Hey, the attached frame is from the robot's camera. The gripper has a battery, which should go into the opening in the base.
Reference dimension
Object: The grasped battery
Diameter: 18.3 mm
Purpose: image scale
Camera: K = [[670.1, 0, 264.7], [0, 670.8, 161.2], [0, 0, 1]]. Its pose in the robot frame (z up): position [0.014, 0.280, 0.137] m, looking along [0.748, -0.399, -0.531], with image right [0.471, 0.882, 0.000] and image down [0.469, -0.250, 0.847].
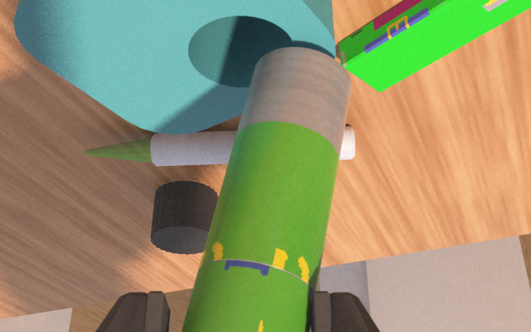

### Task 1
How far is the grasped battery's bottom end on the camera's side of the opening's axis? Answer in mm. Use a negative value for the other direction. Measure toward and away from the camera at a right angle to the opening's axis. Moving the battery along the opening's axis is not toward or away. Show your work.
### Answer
Tip at [302, 80], opening at [241, 54]
Gap along the axis ≈ 2.9 mm
Pushed straight in, it lands at [302, 68]
Its miss has a component of 14.8 px further from the camera
Scale that way ≈ 3.57 px/mm
Offset = 14.8 / 3.57 = 4.1 mm
Answer: -4.1
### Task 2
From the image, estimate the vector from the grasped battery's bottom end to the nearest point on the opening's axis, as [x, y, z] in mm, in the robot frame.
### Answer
[-8.8, -8.0, 0.0]
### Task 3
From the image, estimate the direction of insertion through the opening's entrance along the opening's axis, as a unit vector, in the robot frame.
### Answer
[0.00, 0.00, -1.00]
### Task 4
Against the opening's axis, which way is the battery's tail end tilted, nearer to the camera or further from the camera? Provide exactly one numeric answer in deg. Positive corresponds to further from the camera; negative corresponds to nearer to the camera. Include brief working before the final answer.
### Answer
If it were straight, the battery would be seen about 51° from end-on
It's seen about 50° from end-on
Its tail end leans 51 - 50 = 1° nearer to the camera, so its tip points further from the camera
Answer: -1
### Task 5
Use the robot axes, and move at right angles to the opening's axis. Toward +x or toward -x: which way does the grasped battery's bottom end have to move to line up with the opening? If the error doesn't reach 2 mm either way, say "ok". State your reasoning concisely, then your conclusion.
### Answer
Move to the right ≈ -11.1 mm, along [0.46, 0.89, 0.00]
Move further from the camera ≈ -4.1 mm, along [0.89, -0.46, 0.00]
x: -11.1 × 0.46 + -4.1 × 0.89 = -8.8 mm
Answer: -x
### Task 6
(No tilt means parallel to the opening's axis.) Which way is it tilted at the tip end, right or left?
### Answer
right
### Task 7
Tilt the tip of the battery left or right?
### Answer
Left
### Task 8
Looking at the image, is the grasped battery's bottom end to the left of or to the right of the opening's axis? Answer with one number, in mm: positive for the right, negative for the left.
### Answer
11.1
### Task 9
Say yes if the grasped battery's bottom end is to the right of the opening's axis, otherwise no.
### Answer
yes
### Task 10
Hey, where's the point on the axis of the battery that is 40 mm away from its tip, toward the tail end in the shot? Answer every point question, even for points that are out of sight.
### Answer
[258, 278]
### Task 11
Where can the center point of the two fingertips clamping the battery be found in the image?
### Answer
[239, 299]
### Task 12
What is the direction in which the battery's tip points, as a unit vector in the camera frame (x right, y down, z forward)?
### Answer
[0.20, -0.82, 0.54]
